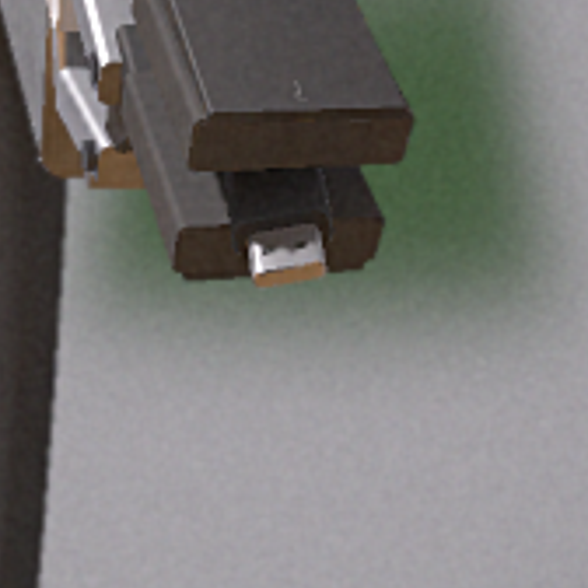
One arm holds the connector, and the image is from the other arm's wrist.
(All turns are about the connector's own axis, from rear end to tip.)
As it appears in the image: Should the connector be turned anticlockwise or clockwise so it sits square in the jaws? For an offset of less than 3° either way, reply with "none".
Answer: clockwise
